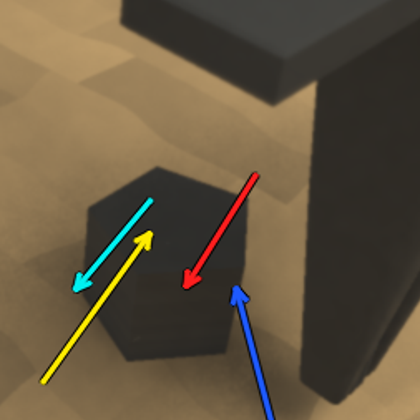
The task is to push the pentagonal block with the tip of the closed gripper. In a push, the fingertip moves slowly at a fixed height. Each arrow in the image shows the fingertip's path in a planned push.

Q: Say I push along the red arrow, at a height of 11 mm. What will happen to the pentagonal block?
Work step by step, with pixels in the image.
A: The push goes from [255, 175] to [186, 286].
In the image, it goes mostly down.
The center of mass is at [168, 265]. Projected to the push's height, it's at [166, 275].
The push's line passes right of the center of mass.
Pushing down, right of the center of mass, turns it clockwise.
Answer: It slides, and turns clockwise by about 30° (seen from above).
